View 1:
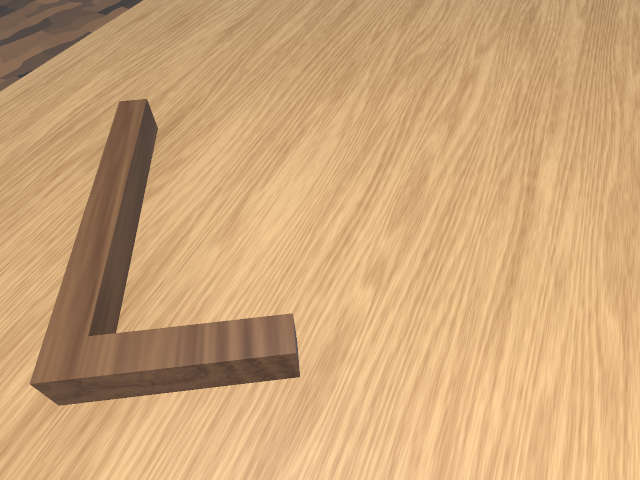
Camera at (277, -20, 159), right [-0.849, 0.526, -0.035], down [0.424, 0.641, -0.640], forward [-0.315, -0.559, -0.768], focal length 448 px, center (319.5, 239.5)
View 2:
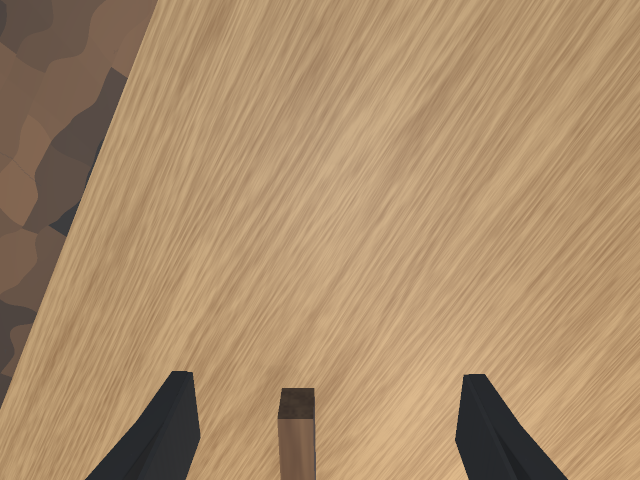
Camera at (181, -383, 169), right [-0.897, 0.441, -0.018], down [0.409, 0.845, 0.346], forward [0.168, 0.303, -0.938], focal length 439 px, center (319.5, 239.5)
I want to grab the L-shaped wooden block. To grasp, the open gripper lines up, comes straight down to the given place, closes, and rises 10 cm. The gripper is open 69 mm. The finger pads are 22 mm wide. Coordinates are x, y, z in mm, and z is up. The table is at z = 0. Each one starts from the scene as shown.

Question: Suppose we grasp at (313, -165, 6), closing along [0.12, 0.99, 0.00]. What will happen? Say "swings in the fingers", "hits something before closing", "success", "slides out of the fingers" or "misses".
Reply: hits something before closing

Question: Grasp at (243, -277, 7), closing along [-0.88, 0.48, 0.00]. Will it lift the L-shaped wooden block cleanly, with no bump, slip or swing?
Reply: No

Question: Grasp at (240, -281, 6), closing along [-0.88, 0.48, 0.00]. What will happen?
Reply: The fingers miss it, and close on air.
